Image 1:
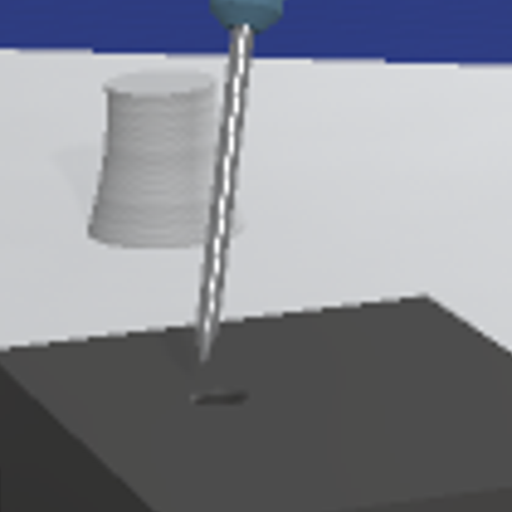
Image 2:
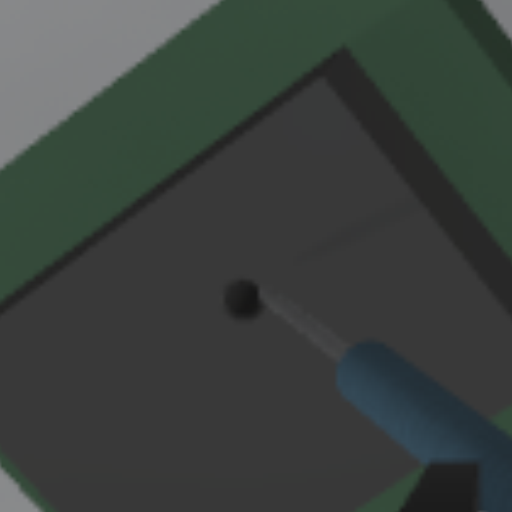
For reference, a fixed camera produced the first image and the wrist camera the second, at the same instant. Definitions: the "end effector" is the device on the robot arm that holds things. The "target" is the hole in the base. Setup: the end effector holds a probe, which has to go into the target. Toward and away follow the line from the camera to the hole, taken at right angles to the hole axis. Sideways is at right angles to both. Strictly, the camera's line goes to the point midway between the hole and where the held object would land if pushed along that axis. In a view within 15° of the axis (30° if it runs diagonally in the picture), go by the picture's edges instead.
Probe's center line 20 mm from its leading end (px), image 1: [226, 165]
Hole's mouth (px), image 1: [219, 397]
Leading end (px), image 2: [259, 287]
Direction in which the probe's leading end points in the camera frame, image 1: [-0.12, 0.99, -0.02]

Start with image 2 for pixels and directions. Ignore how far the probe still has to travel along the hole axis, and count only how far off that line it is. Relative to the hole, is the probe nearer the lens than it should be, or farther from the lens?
Nearer

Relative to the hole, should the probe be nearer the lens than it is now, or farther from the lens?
Farther

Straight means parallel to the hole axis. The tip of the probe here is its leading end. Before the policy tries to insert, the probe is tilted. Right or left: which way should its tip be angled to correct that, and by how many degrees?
Right, 24 degrees
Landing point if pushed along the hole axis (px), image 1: [203, 388]
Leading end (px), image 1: [202, 363]
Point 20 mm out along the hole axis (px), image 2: [213, 350]
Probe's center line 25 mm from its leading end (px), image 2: [331, 344]
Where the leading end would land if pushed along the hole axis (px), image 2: [262, 281]
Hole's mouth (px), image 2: [242, 300]
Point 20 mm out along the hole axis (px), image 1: [212, 197]

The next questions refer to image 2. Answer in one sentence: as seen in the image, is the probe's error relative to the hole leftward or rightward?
Its error is rightward.

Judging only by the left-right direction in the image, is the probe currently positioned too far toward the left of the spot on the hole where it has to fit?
No
